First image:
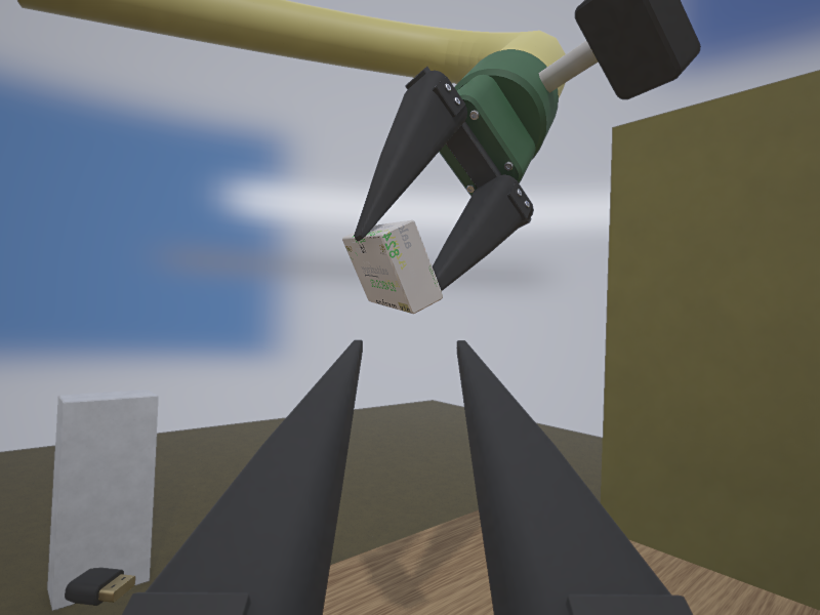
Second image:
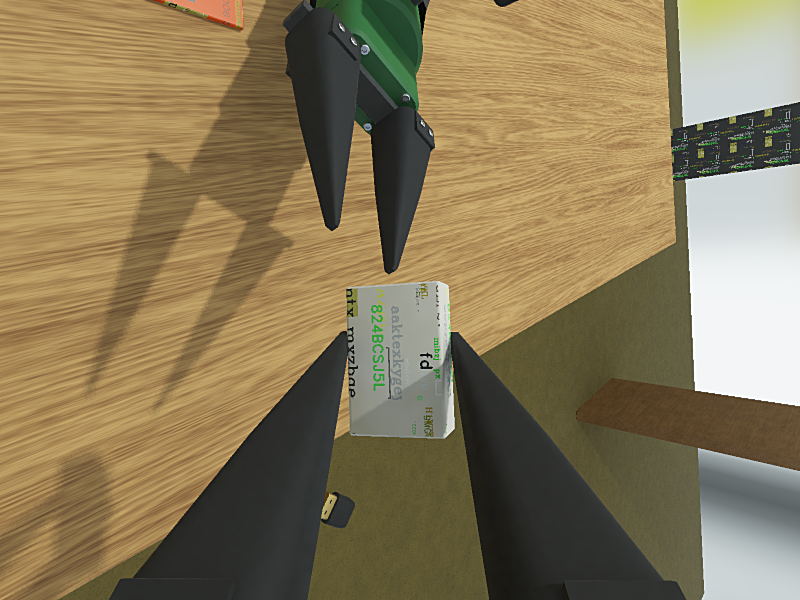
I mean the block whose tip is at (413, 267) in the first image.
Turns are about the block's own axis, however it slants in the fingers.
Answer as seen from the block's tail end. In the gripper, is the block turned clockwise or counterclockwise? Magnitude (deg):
Counterclockwise, 17.9°

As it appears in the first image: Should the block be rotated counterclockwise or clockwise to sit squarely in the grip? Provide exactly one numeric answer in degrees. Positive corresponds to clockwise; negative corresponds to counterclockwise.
-17.9

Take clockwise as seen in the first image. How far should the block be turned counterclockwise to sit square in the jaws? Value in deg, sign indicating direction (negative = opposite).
17.9

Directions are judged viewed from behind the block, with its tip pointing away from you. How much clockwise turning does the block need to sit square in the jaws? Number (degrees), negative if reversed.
17.9
